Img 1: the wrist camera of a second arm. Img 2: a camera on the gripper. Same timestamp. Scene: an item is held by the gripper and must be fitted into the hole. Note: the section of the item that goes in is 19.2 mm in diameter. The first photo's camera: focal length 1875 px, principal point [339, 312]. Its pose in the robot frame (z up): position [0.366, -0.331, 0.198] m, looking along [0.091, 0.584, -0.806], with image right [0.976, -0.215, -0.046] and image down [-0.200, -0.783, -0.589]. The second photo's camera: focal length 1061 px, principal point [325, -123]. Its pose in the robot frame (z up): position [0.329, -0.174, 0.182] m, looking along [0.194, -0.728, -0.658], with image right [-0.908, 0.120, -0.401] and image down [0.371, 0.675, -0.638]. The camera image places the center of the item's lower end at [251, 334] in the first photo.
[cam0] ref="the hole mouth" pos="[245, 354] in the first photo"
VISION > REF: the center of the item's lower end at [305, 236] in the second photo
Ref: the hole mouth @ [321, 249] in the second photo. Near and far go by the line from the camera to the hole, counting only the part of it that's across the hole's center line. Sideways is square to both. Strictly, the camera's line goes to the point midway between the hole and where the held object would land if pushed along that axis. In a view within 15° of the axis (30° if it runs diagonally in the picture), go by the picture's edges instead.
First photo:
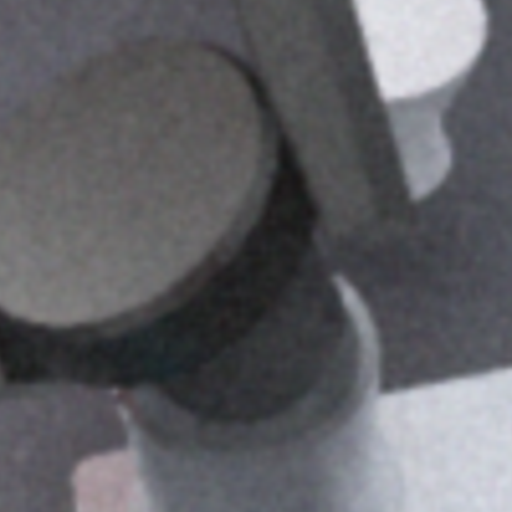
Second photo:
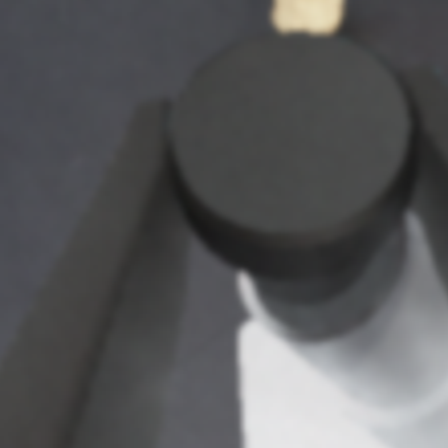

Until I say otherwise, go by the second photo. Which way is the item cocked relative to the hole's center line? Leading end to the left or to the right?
left
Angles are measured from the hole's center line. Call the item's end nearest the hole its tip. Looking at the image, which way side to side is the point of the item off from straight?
Left
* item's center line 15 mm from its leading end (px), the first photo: [167, 243]
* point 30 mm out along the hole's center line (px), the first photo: [209, 117]
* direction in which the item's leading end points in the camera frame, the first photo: [0.40, 0.49, 0.78]
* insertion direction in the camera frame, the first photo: [0.05, 0.59, 0.81]
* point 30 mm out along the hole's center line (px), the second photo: [206, 132]
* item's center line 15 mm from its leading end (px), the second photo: [297, 171]
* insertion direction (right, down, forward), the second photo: [0.40, 0.64, 0.66]
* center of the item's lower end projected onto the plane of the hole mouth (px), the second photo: [315, 247]
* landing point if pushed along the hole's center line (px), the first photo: [254, 356]
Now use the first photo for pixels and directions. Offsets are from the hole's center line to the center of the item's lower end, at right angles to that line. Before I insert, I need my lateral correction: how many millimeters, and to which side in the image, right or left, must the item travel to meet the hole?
0.8 mm, left
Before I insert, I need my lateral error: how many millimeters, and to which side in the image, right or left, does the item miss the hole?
0.8 mm, right
